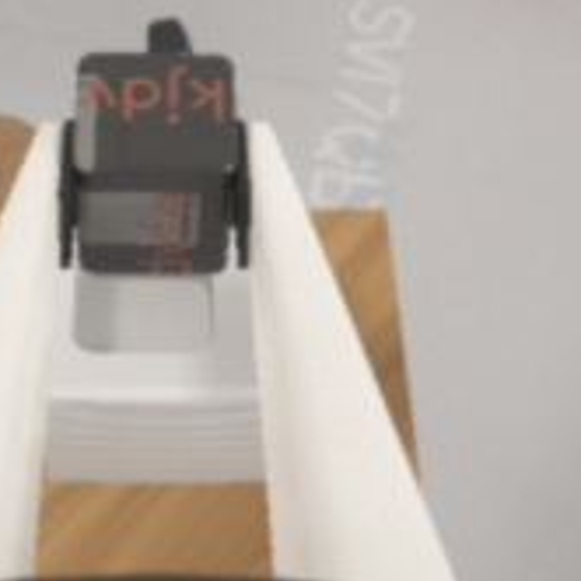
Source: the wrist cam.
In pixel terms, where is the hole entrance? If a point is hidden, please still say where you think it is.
(143, 293)

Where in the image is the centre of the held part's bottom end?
(153, 217)

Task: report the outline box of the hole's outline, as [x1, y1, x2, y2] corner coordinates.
[70, 237, 214, 353]

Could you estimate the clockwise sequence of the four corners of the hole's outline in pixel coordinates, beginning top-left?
(76, 237), (211, 237), (214, 353), (70, 352)

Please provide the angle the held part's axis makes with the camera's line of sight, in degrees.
37 degrees

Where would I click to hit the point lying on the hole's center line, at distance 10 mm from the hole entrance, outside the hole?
(142, 261)

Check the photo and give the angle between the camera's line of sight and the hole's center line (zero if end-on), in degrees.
33 degrees

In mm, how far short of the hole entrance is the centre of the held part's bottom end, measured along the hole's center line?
36.8 mm

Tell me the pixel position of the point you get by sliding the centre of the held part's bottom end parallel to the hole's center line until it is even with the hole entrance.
(153, 344)

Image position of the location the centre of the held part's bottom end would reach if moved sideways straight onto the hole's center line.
(142, 163)

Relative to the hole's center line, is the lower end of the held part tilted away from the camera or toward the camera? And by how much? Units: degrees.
toward, 1 degree

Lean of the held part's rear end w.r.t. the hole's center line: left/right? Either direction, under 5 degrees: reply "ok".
ok

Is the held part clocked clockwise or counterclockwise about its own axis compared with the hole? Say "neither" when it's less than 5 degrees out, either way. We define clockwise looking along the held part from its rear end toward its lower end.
neither

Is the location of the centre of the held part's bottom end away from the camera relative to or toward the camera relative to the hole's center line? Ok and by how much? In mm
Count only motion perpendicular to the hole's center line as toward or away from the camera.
toward, 10.5 mm

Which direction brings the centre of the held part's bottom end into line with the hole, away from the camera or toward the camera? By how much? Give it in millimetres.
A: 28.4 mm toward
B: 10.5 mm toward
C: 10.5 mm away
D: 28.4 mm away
C

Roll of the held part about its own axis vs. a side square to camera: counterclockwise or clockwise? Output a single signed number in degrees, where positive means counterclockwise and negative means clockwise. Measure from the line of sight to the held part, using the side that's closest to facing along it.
+1

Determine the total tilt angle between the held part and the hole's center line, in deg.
1 degree
